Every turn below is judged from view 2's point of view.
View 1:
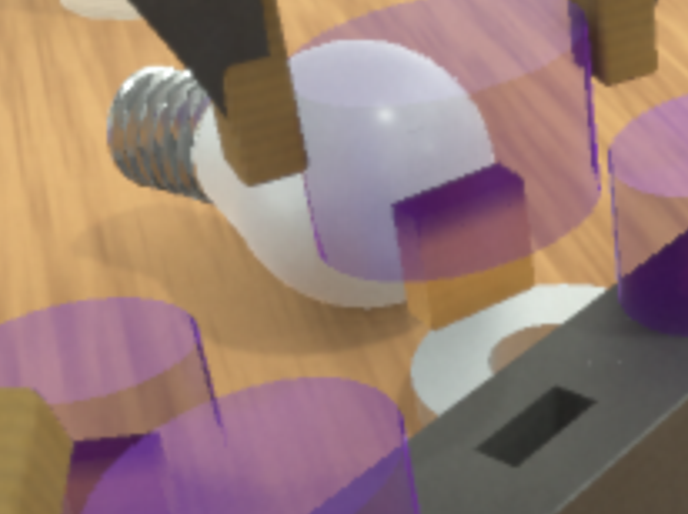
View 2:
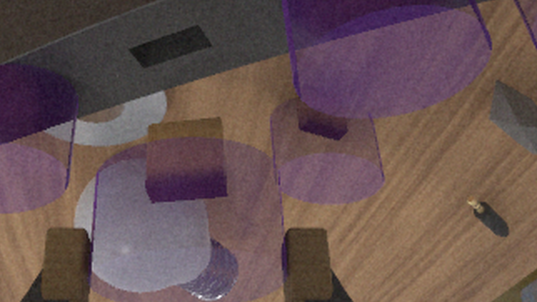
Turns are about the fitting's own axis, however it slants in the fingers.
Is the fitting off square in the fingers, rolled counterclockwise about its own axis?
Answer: Yes
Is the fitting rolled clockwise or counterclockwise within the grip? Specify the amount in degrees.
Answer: Counterclockwise, 9°
